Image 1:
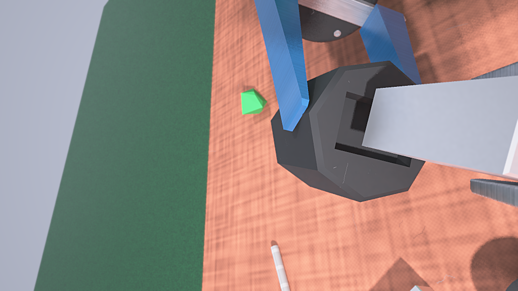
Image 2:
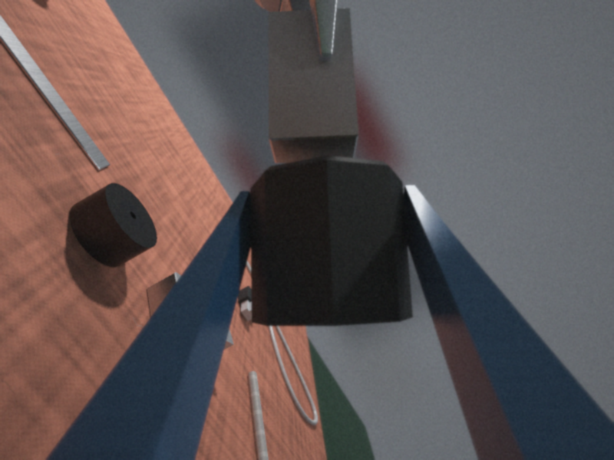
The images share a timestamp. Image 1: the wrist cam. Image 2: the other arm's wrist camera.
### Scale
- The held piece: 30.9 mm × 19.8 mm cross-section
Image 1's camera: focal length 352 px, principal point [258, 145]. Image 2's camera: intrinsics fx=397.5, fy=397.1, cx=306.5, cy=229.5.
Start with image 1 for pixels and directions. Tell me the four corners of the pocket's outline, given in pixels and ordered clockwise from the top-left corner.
[346, 91], [420, 113], [409, 167], [334, 148]
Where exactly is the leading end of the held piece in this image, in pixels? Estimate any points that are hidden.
[406, 127]
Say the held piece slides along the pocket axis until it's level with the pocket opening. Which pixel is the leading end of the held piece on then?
[387, 128]
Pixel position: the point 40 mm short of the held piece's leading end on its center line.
[511, 136]
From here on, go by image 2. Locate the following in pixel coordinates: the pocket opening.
[324, 179]
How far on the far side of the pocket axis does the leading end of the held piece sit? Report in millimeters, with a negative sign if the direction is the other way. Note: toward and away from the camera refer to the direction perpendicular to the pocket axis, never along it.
-1.6
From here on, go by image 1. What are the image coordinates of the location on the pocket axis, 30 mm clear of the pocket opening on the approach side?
[438, 127]
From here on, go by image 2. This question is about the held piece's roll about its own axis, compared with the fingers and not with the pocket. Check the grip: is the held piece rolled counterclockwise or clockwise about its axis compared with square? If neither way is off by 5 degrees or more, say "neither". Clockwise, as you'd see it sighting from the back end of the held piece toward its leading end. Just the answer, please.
Clockwise
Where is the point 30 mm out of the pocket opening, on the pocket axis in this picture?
[321, 103]
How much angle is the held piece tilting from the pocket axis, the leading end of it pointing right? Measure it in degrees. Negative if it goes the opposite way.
0
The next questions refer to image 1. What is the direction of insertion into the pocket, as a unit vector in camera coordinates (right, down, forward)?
[-0.26, -0.01, 0.97]
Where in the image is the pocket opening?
[379, 130]
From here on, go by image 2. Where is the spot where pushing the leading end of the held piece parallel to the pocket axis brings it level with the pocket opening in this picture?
[315, 178]
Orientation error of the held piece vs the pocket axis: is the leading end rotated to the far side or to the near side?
Near side
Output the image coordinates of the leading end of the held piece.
[314, 151]
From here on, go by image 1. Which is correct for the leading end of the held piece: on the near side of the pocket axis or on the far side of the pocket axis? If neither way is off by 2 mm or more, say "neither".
Far side
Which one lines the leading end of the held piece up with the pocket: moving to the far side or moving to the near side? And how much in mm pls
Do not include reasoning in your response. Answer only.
Near side, 3.7 mm
